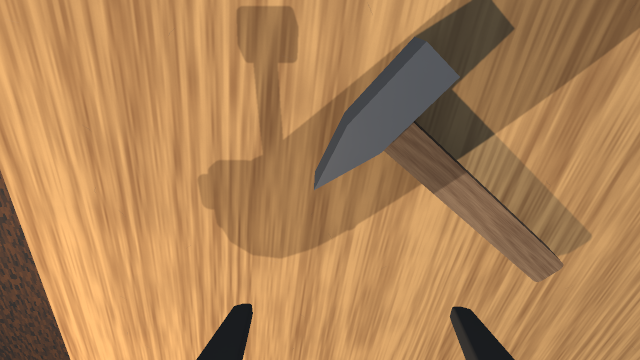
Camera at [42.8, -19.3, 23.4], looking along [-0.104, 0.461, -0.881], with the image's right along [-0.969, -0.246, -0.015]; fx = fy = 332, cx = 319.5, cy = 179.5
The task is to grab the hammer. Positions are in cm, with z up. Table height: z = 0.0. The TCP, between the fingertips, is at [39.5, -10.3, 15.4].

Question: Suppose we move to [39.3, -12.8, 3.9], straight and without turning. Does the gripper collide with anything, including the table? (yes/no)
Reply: no

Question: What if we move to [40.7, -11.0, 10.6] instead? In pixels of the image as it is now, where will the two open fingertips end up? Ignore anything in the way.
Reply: [249, 210] and [398, 212]
